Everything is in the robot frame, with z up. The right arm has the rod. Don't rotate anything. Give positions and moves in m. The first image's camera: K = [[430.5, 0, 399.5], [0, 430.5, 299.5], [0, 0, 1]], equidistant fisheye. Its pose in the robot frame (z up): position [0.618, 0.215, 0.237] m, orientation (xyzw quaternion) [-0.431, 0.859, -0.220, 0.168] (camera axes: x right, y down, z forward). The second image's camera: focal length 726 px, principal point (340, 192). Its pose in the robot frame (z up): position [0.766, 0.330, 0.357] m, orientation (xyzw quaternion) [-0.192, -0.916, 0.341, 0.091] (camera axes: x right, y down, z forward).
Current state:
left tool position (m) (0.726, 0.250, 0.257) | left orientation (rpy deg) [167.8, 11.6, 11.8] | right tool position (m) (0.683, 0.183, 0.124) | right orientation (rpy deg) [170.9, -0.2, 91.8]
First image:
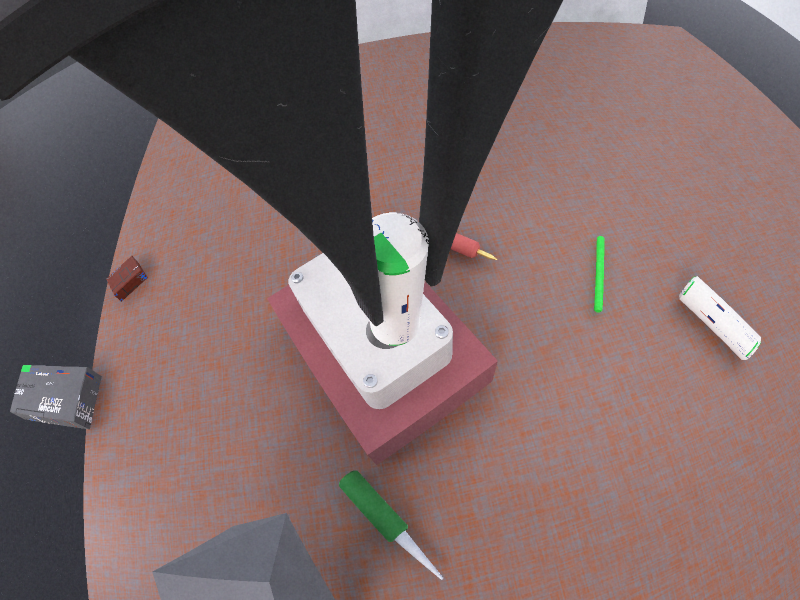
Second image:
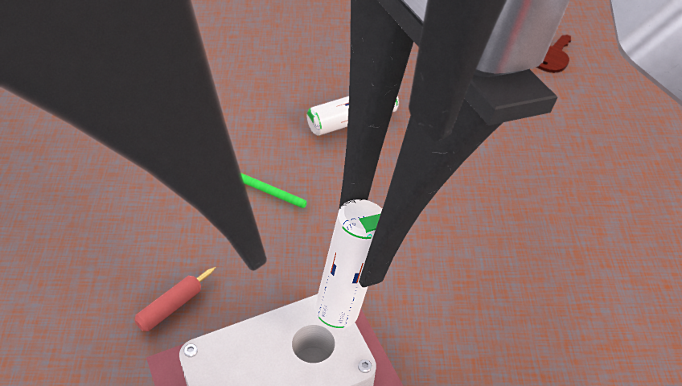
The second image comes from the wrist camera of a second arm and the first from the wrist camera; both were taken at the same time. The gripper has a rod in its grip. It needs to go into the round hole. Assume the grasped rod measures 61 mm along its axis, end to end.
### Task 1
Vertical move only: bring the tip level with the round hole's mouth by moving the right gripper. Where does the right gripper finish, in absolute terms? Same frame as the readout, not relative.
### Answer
(0.683, 0.183, 0.104)

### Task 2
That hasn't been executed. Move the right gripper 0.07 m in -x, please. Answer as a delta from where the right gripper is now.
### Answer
(-0.070, 0.000, 0.000)

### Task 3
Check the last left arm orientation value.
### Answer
[167.8, 11.6, 11.8]
